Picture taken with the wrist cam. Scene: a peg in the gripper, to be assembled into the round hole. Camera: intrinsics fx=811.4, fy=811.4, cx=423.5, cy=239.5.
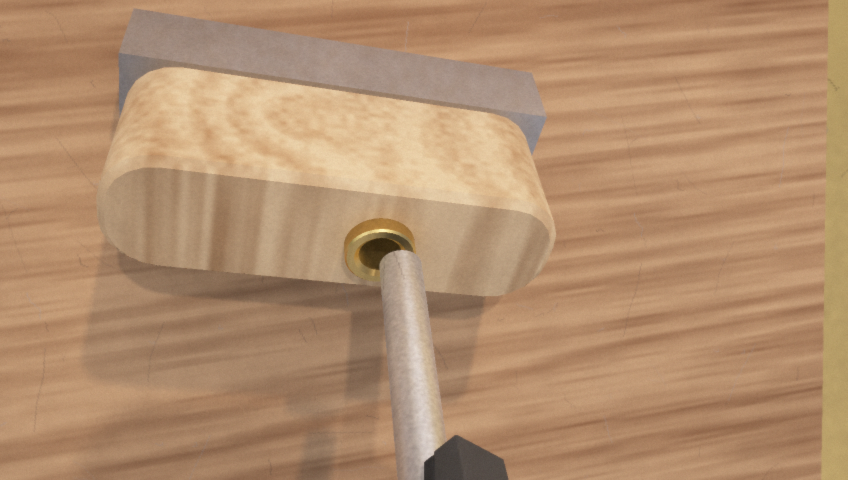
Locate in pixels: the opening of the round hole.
[380, 257]
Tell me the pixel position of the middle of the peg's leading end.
[400, 265]
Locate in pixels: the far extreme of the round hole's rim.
[382, 272]
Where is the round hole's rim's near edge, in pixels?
[378, 241]
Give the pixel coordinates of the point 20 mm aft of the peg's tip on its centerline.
[409, 342]
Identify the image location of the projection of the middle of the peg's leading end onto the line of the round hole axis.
[381, 270]
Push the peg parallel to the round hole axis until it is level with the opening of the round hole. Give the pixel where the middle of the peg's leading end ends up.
[398, 252]
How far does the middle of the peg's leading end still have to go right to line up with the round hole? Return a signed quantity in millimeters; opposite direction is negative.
-3.8
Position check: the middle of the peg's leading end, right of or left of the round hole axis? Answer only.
right
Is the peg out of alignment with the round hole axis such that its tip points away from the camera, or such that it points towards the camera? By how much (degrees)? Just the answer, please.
0 degrees
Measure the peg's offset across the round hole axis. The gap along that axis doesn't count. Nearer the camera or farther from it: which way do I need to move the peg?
Farther from it.
